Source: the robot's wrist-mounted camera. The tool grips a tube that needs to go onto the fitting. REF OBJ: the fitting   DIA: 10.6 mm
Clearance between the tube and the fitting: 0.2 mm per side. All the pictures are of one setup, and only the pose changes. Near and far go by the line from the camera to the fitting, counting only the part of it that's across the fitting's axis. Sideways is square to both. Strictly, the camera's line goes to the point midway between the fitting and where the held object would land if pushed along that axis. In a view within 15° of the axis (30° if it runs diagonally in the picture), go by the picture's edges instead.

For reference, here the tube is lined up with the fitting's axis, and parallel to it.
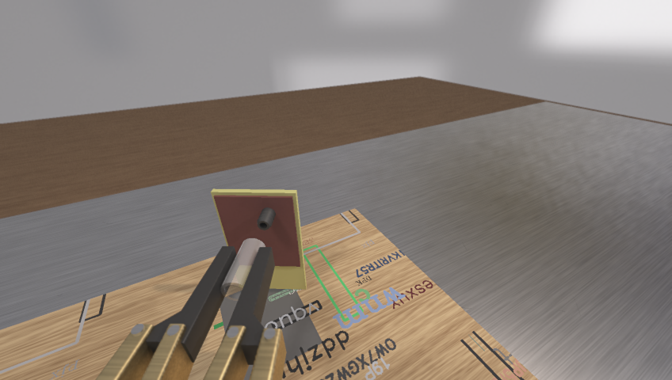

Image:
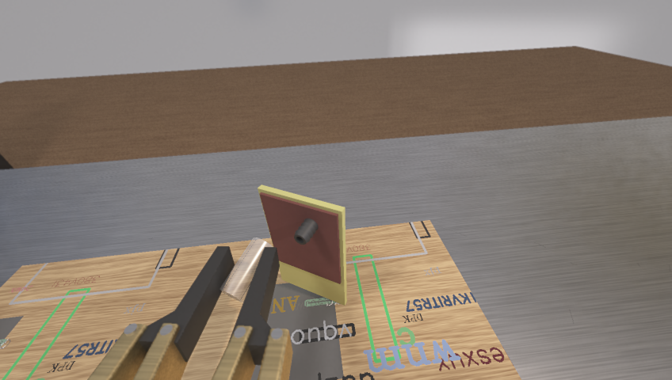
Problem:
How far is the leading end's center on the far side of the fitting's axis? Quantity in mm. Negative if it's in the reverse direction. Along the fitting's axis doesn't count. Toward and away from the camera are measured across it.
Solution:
13
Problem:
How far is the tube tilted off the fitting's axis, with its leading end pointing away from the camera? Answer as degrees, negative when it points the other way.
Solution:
-12
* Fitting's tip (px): (299, 239)
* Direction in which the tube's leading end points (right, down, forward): [0.39, -0.74, 0.55]

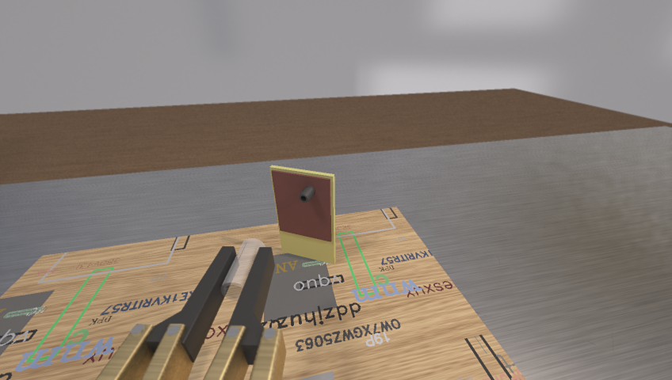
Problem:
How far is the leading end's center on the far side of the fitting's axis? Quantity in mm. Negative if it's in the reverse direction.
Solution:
-5
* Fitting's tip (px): (303, 198)
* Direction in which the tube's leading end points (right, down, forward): [0.04, -0.52, 0.85]

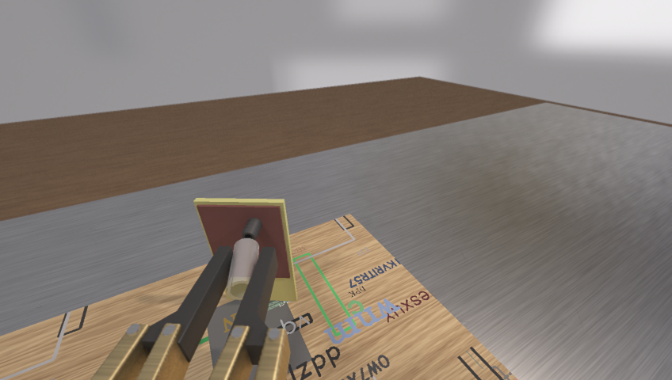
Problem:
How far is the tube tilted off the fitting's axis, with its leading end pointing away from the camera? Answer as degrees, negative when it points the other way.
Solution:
7
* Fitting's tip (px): (248, 237)
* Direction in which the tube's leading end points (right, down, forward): [-0.20, -0.50, 0.84]

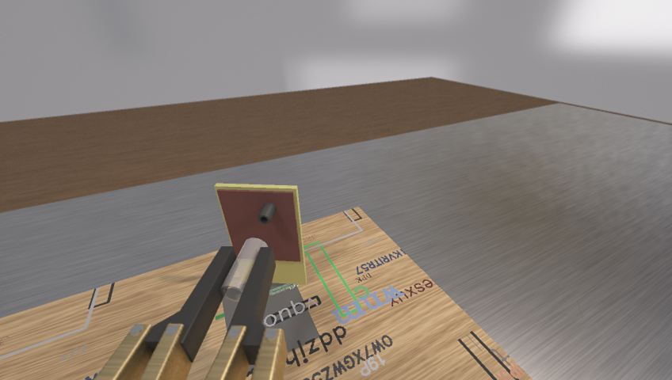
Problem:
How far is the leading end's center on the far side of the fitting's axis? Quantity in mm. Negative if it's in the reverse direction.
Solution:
-2
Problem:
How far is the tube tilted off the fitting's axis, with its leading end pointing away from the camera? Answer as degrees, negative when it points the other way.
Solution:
-6
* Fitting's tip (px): (263, 219)
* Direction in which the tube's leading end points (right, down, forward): [0.12, -0.60, 0.79]

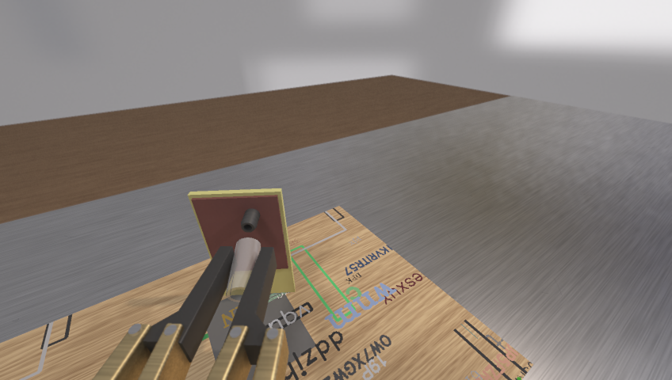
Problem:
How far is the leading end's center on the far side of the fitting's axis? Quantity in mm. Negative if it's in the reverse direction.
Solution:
3
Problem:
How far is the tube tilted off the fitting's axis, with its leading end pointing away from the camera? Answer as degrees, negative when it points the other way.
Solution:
-5
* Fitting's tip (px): (247, 227)
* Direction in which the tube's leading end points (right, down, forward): [-0.13, -0.62, 0.77]

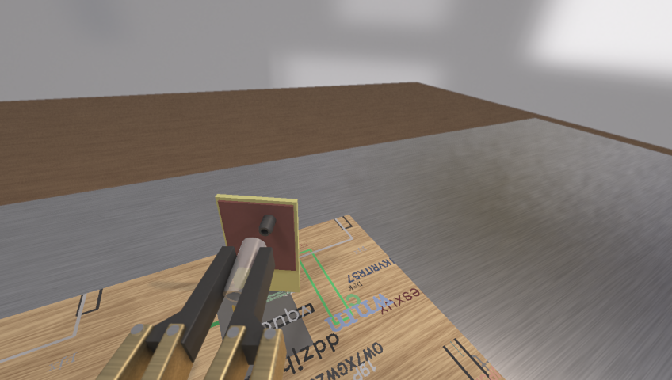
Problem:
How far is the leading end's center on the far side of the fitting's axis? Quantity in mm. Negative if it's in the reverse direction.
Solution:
-12
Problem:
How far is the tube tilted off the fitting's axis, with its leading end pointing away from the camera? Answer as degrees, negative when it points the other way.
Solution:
-12
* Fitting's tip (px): (264, 231)
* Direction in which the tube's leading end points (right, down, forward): [0.07, -0.69, 0.72]

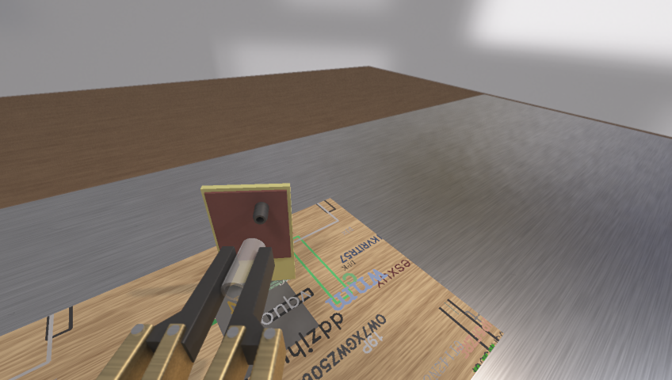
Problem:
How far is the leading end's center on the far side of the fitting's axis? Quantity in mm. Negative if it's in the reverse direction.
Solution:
1
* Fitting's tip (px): (259, 219)
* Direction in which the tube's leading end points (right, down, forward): [0.04, -0.52, 0.85]
